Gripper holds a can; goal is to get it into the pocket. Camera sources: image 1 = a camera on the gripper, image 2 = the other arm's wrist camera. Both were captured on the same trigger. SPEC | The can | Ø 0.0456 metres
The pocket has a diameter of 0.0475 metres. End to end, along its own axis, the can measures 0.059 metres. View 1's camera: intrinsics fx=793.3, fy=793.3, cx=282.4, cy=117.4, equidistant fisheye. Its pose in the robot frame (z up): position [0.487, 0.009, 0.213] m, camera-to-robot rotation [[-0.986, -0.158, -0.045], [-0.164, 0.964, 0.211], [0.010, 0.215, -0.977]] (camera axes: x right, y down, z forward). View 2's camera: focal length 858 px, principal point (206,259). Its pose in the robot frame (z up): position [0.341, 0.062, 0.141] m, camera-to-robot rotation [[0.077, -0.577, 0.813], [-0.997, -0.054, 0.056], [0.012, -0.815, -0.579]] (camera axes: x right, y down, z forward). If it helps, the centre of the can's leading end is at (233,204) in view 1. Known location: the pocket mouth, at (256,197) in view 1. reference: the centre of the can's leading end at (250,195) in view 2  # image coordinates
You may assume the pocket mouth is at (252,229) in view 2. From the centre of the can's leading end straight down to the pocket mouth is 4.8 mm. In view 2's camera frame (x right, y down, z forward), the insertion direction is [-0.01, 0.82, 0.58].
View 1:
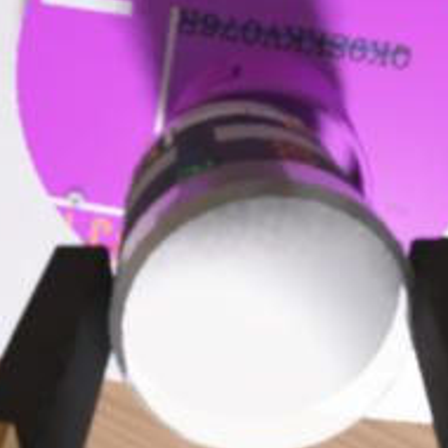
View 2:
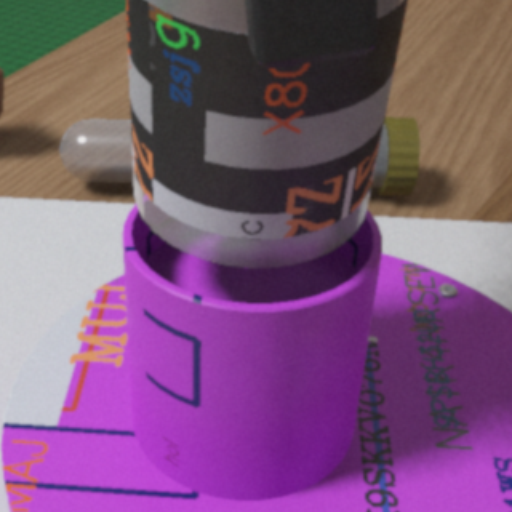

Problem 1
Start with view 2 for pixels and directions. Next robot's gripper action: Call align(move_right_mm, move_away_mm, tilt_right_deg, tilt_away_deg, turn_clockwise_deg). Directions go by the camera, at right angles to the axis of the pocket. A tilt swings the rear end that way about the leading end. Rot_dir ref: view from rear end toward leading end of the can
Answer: align(0.7, -4.6, -1, 8, 0)
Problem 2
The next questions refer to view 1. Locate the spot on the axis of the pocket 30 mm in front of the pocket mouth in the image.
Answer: (252,249)
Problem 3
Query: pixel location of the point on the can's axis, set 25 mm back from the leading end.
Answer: (245,248)
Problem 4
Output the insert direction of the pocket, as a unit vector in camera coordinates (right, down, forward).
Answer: [-0.01, -0.22, 0.98]
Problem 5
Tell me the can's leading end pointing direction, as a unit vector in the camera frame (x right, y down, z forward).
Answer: [-0.15, -0.21, 0.97]
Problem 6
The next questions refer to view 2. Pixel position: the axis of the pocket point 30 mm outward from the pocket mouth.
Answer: (259,86)
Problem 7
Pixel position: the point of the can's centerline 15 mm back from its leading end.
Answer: (254,132)
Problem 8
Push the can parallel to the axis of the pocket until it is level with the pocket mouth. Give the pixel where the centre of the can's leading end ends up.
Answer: (249,216)
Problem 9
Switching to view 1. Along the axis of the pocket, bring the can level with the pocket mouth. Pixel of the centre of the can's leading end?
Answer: (234,197)
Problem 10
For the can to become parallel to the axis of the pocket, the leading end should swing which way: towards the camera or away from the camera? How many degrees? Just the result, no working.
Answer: 1° towards
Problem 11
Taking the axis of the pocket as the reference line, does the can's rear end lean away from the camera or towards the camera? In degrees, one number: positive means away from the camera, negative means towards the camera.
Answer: -1
